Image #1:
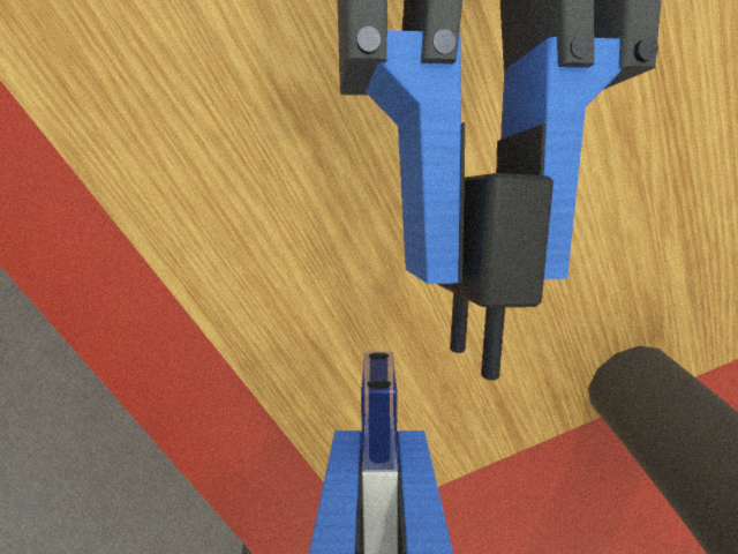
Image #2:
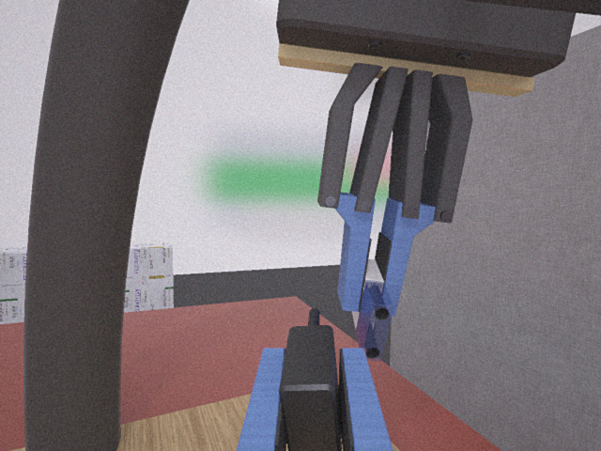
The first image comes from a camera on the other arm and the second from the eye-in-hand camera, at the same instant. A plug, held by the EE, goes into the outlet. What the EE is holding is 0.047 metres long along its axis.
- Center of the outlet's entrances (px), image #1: (378, 368)
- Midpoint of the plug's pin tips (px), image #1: (472, 363)
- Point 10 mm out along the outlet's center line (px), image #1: (378, 330)
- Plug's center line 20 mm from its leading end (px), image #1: (477, 287)
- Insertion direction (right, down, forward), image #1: [0.01, 0.99, 0.16]
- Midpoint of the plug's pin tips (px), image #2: (316, 332)
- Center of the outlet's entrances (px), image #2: (377, 334)
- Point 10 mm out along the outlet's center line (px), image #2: (382, 350)
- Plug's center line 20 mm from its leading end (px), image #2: (315, 367)
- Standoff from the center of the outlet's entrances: 0 mm
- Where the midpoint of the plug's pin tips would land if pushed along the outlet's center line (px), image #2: (316, 332)
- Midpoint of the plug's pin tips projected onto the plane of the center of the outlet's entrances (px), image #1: (472, 364)
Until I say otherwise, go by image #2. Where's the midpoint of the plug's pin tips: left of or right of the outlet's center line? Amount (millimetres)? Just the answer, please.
24 mm left
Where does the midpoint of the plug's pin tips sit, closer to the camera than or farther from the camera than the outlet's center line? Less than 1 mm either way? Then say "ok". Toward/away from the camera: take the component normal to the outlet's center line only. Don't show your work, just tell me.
Closer
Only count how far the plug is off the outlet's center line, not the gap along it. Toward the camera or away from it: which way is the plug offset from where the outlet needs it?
Toward
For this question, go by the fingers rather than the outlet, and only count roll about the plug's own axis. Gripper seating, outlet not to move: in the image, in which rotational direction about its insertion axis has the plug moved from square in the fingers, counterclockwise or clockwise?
Counterclockwise
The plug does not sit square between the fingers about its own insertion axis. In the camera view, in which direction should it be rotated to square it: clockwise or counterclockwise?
Clockwise
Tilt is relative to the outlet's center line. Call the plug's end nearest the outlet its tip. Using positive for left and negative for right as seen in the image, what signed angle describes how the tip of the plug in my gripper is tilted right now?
-3°
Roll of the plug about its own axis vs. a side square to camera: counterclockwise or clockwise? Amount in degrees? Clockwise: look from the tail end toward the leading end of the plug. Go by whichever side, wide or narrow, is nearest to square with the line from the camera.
7° counterclockwise
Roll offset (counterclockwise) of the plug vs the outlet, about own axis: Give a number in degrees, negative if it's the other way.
13
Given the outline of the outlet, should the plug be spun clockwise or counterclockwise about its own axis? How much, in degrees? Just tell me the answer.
13° clockwise
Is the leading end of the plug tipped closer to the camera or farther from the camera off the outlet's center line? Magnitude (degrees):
1° farther
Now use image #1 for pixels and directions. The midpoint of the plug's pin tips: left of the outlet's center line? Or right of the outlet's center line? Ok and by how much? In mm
24 mm right
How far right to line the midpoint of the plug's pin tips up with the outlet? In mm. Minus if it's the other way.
-24
